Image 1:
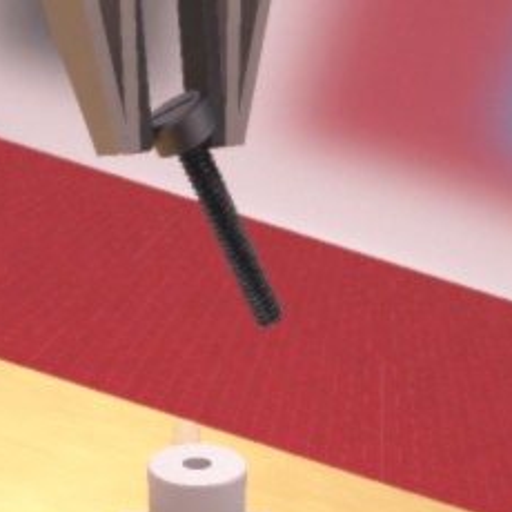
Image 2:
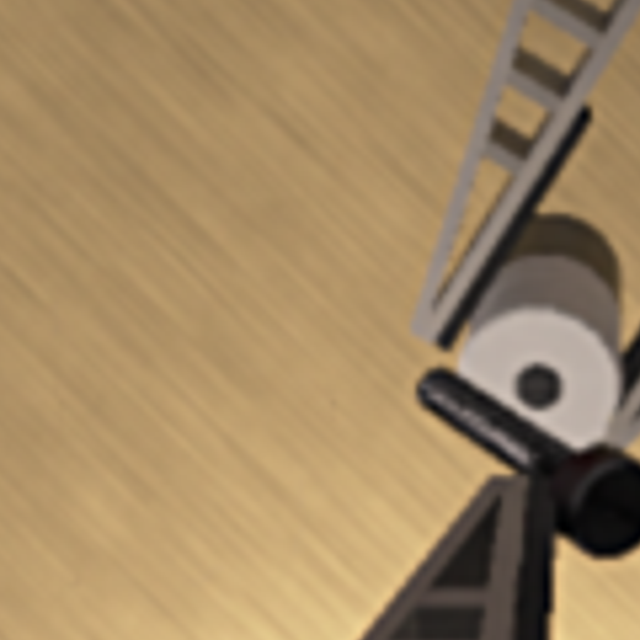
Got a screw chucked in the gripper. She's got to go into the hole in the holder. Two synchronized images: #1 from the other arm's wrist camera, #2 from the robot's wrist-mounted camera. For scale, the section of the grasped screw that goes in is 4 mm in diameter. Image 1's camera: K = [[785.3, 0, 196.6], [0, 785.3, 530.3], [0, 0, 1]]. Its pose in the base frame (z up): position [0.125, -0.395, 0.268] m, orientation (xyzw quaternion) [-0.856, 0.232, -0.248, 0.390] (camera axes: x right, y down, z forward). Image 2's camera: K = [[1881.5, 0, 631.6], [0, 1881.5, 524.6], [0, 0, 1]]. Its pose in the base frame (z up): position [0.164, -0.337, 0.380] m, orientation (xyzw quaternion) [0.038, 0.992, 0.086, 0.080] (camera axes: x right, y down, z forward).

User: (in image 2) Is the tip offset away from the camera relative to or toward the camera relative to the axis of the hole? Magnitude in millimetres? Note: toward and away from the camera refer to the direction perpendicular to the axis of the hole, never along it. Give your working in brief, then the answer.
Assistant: Image 2: tip at (436, 388), hole at (538, 387)
Image 1: tip at (270, 318), hole at (197, 463)
Let g be the gap along the axis, d the offset away from image 2's camera, and s the offset to the right in image 2
s ≈ -8.6 mm
In image 2 it looks 1.3 mm out along the axis: 0.32 g + 0.94 d + 0.07 s = 1.3
In image 1 it looks 19.8 mm out along the axis: 0.9 g + 0.41 d - 0.14 s = 19.8
Solving: g = 23.4 mm, d = -5.9 mm
Answer: 5.9 mm toward

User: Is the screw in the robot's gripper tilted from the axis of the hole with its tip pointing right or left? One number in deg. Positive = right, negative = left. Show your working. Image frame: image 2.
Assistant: Tip at (436, 388)
20 mm back along its center line: (552, 466)
If it were straight, that would be at (410, 477)
The difference has a component of 136.4 px right
At about 13.88 px/mm, that's 136.4 / 13.88 = 9.8 mm
Its back end leans asin(9.8 / 20) = 29° that way, so its tip points left
Answer: -29

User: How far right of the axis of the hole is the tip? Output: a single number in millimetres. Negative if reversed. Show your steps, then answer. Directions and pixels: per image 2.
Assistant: Tip at (436, 388), hole at (538, 387)
Gap along the axis ≈ 23.2 mm
Pushed straight in, it lands at (460, 309)
Its miss has a component of 92.7 px left
Scale that way ≈ 10.73 px/mm
Offset = 92.7 / 10.73 = 8.6 mm
Answer: -8.6
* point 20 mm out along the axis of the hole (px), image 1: (197, 336)
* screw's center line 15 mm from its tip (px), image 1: (226, 223)
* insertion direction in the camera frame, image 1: [0.00, 0.86, 0.51]
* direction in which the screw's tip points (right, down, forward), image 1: [0.43, 0.61, 0.66]
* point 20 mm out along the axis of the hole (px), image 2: (528, 462)
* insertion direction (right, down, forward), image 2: [0.00, -0.38, 0.92]
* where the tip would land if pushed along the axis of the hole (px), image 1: (263, 471)

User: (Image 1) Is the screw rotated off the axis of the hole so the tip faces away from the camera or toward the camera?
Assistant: away

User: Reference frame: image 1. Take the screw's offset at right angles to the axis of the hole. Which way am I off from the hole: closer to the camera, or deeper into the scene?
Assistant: Closer to the camera.

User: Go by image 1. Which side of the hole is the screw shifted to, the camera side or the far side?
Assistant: The camera side, 2.2 mm.
